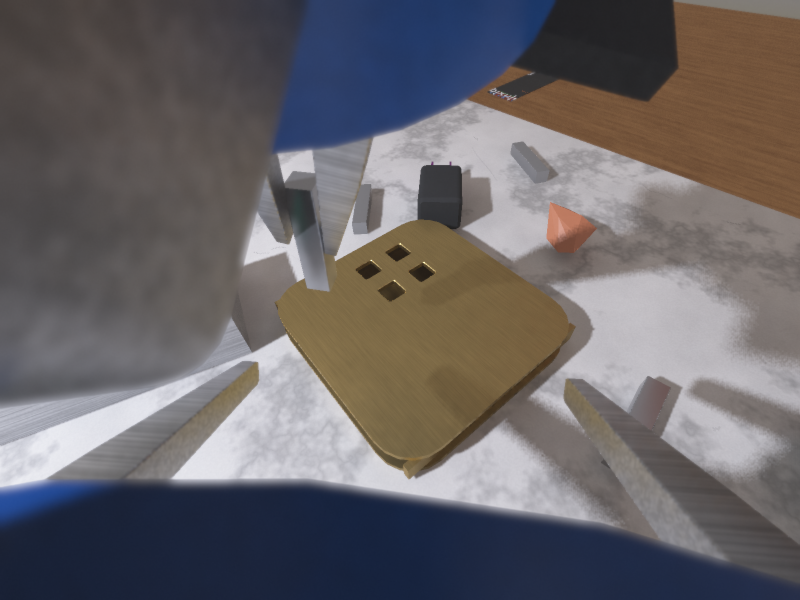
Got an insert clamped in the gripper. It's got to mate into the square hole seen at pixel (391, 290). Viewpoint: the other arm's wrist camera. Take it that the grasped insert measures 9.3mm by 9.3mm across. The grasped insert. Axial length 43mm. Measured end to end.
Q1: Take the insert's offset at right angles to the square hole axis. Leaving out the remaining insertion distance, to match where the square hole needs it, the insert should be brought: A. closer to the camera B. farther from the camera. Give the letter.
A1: B
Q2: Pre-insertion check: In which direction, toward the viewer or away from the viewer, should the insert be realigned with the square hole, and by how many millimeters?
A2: Away from the viewer, 26.7 mm
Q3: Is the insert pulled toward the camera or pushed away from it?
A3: pulled
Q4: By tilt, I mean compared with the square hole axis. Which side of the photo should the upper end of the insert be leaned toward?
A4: The left.
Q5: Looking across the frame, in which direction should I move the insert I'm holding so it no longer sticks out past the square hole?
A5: To the right.
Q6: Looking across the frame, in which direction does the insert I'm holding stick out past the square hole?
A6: To the left.
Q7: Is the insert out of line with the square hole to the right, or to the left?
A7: left
